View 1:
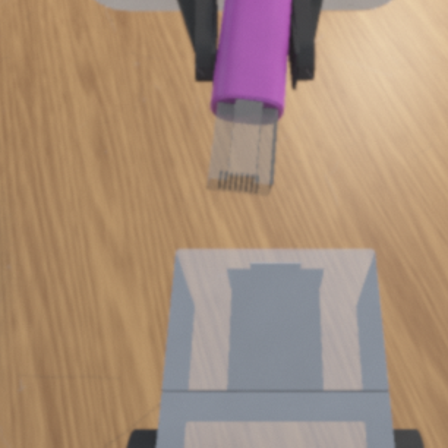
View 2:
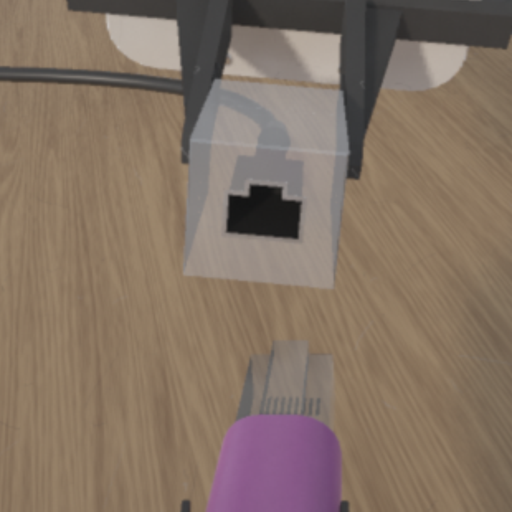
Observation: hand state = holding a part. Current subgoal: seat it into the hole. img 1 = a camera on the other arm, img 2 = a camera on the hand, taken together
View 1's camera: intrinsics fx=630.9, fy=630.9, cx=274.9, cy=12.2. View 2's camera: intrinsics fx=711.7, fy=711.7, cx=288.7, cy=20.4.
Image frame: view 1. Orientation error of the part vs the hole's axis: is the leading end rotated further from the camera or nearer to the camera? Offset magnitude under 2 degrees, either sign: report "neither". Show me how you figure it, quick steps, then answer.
Leading end at [239, 187]
30 mm back along its center line: [253, 46]
If it were straight, that would be at [244, 53]
The difference has a component of 7.0 px nearer to the camera
At about 2.84 px/mm, that's 7.0 / 2.84 = 2.5 mm
Its back end leans asin(2.5 / 30) = 5° that way, so its leading end points further from the camera
=> Further
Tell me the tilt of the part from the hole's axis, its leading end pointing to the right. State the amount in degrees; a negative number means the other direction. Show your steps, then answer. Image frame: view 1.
Leading end at [239, 187]
30 mm back along its center line: [253, 46]
If it were straight, that would be at [244, 53]
The difference has a component of 8.8 px to the right
At about 4.78 px/mm, that's 8.8 / 4.78 = 1.8 mm
Its back end leans asin(1.8 / 30) = 3° that way, so its leading end points to the left
=> -3
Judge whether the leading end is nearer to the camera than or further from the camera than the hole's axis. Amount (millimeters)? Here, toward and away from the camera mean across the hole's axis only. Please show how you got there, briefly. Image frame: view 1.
View 1: leading end at [239, 187], hole at [275, 278]
View 2: leading end at [293, 374], hole at [263, 216]
Let g be the gap along the axis, d the offset away from view 1's camera, and s the offset to the right in view 1
s ≈ -6.1 mm
In view 1 it looks 15.2 mm out along the axis: 0.96 g - 0.29 d - 0.01 s = 15.2
In view 2 it looks 20.8 mm out along the axis: 0.5 g + 0.87 d + 0.07 s = 20.8
Solving: g = 19.7 mm, d = 13.1 mm
=> Further, 13.1 mm
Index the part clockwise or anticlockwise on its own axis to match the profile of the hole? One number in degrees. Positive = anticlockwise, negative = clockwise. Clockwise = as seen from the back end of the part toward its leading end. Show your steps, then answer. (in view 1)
Across its leading end, its midline runs from [207, 183] to [270, 191]
Matched to the hole, that would run from [207, 185] to [271, 189]
So it's rolled about 8° anticlockwise
=> -8
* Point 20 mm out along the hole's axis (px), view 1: [275, 152]
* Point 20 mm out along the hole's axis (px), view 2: [253, 291]
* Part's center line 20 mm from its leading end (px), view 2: [278, 487]
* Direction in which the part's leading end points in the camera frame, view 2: [0.09, -0.16, 0.98]
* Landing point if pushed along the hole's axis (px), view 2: [296, 289]
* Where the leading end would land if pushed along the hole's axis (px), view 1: [234, 304]
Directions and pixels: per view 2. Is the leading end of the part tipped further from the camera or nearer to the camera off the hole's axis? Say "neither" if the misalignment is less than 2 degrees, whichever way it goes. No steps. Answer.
Further
